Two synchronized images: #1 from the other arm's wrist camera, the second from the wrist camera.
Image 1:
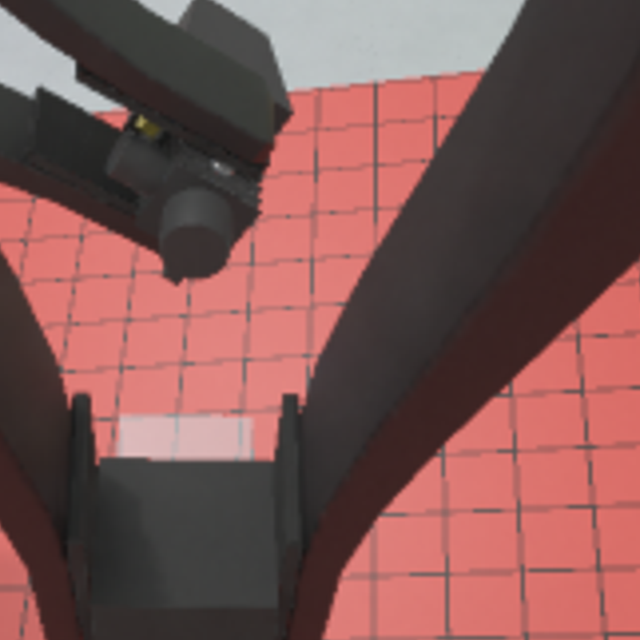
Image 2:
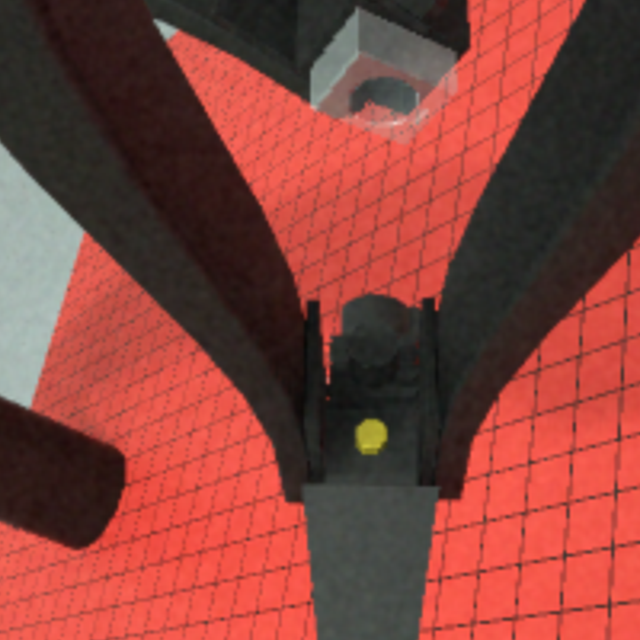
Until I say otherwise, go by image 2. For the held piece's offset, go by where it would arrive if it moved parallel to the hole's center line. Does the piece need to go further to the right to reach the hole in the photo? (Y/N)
Y

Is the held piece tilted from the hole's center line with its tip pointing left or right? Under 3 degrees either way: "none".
none

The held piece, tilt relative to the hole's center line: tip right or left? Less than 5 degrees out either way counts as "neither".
neither

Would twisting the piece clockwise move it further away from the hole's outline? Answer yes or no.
No

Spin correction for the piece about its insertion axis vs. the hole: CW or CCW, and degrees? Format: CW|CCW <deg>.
CW 32

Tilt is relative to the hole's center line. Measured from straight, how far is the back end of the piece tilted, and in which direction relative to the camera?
3°, away from the camera
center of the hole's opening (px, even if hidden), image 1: x=185, y=467
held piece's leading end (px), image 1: x=194, y=252
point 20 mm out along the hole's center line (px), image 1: x=186, y=331
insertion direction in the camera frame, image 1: [-0.01, 0.79, -0.62]
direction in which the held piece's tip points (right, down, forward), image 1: [-0.07, 0.79, -0.61]
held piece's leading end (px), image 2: x=375, y=310
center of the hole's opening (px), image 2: x=383, y=102
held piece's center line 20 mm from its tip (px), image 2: x=371, y=466
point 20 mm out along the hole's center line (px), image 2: x=386, y=229
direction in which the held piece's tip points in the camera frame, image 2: [0.03, -0.93, 0.36]
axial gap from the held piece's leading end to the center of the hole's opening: 31.6 mm
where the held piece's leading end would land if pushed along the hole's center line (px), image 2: x=371, y=102
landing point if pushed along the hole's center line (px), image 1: x=193, y=458
